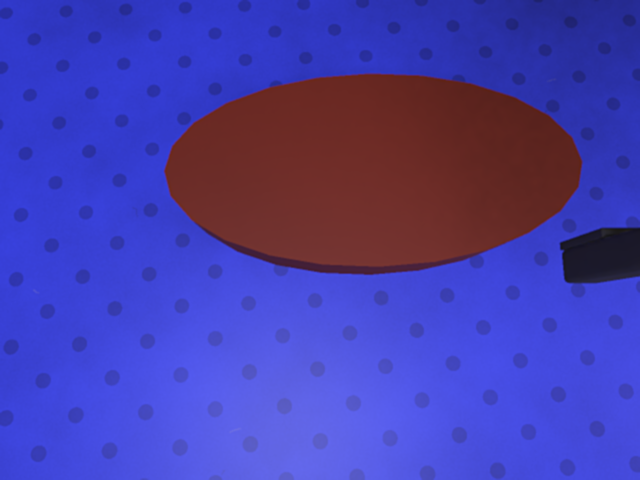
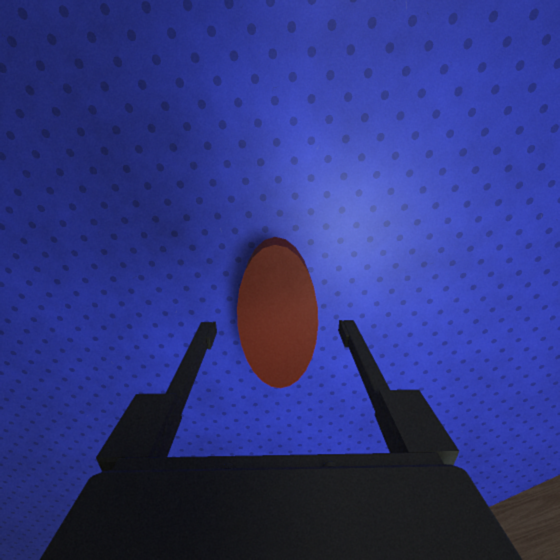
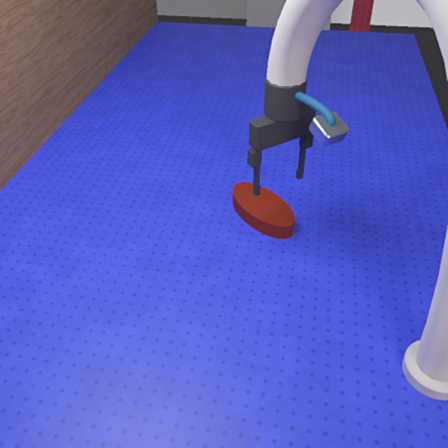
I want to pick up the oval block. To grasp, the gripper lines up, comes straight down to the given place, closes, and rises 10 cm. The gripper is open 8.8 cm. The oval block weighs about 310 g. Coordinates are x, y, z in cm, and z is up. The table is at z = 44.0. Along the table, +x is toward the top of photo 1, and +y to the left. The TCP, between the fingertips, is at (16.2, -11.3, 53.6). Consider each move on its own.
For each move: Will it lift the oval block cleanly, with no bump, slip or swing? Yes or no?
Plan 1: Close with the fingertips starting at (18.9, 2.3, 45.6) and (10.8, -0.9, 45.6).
No
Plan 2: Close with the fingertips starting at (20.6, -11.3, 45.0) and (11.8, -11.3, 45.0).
Yes
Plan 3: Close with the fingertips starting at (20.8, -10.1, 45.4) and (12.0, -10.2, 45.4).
Yes
